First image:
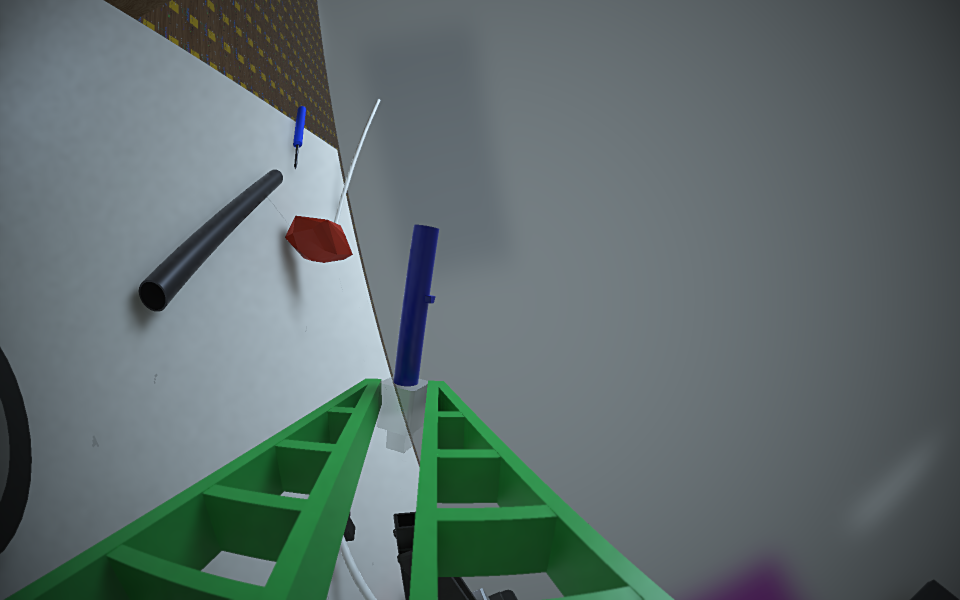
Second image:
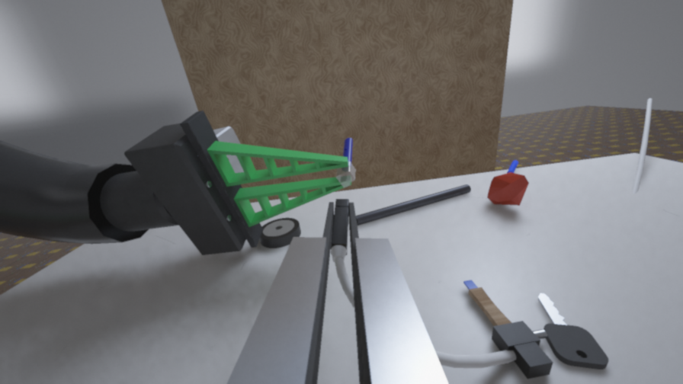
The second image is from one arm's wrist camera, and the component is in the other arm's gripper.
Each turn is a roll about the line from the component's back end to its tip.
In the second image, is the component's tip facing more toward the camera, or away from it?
Toward

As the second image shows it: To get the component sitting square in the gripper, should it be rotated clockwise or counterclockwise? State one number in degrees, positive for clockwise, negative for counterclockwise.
21

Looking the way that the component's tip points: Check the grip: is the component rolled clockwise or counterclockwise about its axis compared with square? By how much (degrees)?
Clockwise, 21°

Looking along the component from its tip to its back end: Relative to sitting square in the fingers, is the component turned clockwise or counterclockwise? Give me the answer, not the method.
Counterclockwise

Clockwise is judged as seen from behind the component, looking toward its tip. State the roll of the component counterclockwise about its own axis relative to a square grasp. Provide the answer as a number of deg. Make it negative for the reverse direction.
-21
